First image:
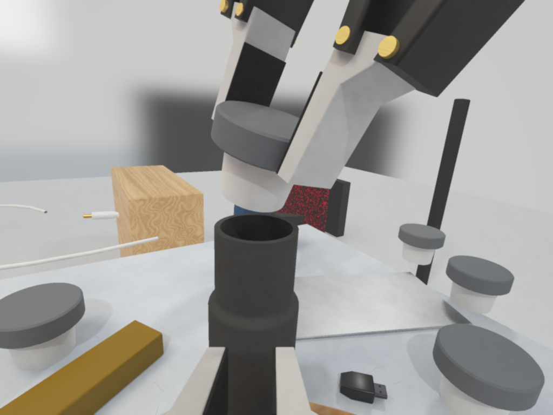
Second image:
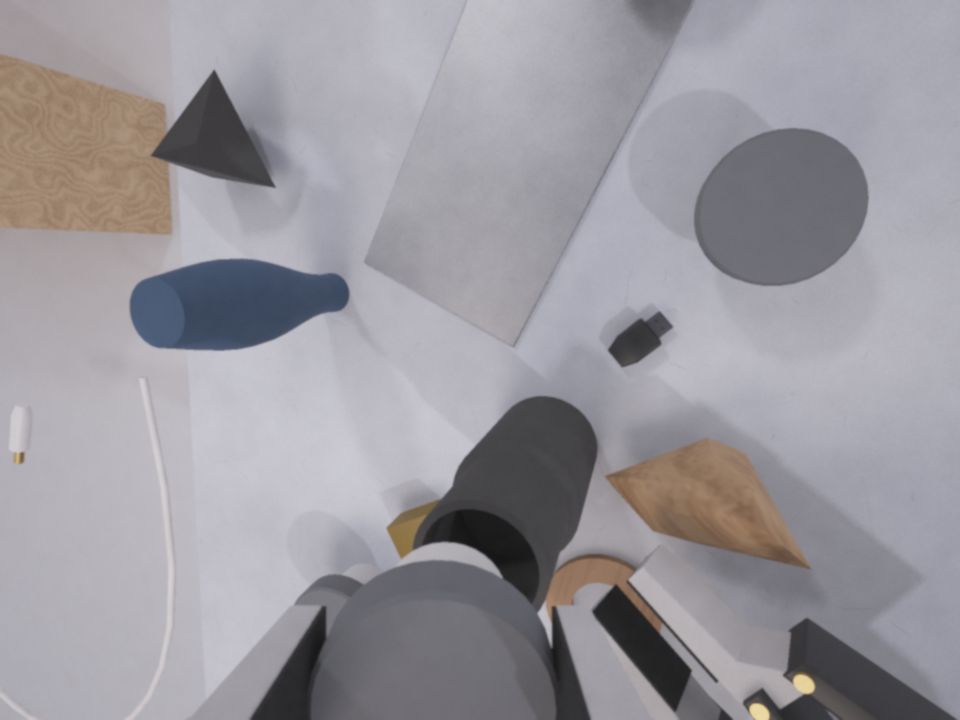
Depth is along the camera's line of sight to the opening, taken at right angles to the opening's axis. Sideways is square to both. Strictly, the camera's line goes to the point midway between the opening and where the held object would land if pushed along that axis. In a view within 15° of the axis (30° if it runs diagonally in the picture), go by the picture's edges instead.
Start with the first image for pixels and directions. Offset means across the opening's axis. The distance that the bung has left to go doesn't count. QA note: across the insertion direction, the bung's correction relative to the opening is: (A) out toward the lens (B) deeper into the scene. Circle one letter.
A

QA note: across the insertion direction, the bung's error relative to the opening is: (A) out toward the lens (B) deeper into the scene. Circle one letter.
B

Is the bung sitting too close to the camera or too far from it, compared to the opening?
Too far

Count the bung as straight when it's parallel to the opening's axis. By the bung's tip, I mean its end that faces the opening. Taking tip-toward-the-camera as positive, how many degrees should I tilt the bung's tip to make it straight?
12.9 degrees

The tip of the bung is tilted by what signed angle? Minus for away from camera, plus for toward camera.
-12.9°

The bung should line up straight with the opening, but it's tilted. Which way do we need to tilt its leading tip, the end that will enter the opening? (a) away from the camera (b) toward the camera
b

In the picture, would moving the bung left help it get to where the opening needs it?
No

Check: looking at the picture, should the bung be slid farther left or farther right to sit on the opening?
Farther right

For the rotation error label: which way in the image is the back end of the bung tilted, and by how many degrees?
Right, 12.8°

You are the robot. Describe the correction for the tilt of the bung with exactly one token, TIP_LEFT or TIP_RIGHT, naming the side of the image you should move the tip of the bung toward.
TIP_RIGHT

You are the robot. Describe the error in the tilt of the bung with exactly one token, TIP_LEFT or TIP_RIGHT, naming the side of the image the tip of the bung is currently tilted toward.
TIP_LEFT
